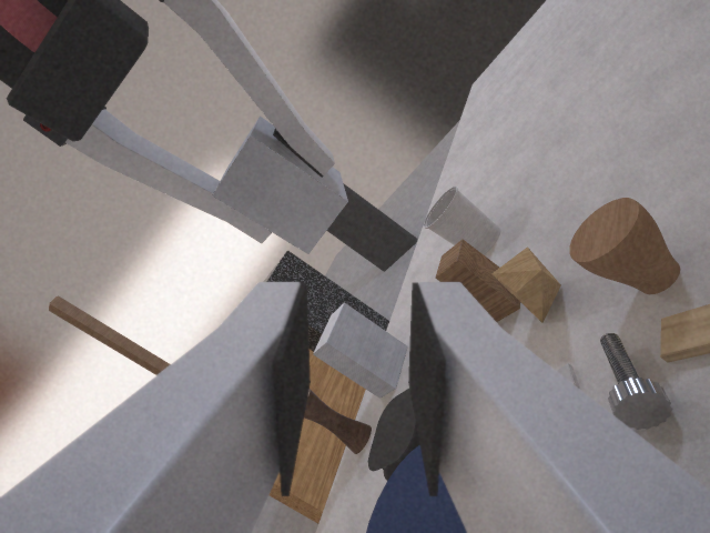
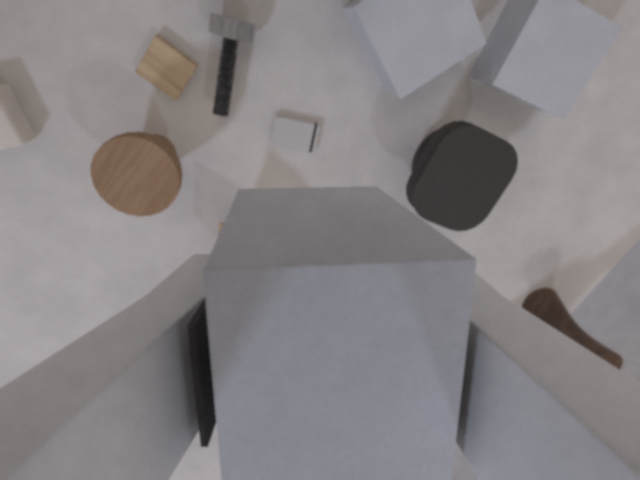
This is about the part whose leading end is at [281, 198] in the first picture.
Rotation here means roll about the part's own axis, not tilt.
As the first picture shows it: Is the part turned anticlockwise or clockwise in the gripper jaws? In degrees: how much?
anticlockwise, 7 deg

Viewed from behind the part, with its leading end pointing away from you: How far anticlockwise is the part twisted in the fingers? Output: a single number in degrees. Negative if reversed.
-7

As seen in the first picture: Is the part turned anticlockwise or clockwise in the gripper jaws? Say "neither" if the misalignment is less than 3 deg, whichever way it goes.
anticlockwise
